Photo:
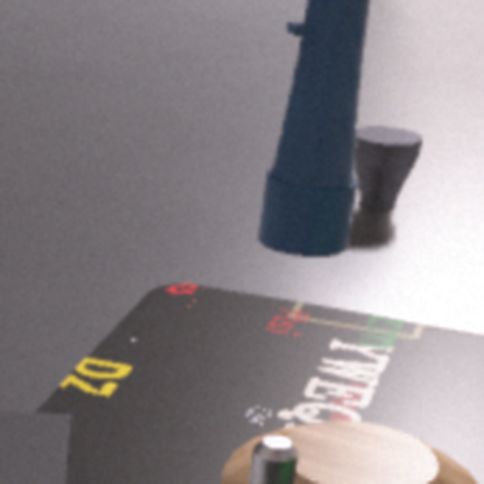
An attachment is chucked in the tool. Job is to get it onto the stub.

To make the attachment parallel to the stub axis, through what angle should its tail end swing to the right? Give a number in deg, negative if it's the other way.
-1
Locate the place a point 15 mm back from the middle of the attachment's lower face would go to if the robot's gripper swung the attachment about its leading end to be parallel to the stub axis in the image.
[317, 125]
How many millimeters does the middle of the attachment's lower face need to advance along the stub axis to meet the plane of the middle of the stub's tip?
28 mm
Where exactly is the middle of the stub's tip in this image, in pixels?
[277, 441]
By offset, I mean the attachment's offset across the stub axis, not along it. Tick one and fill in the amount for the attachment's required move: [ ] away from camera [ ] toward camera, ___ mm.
Toward camera, 1 mm
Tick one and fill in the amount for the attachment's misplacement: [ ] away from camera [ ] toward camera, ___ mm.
Away from camera, 1 mm
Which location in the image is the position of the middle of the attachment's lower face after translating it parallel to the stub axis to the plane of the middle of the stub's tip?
[276, 437]
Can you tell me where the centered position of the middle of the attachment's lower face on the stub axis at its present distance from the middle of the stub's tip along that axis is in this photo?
[302, 248]
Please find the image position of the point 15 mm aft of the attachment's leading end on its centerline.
[320, 123]
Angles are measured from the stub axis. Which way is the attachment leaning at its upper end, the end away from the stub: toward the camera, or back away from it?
Back away from it
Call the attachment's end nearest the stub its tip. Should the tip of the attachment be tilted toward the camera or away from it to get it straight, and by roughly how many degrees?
Away from the camera, 3°
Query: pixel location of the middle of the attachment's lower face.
[301, 244]
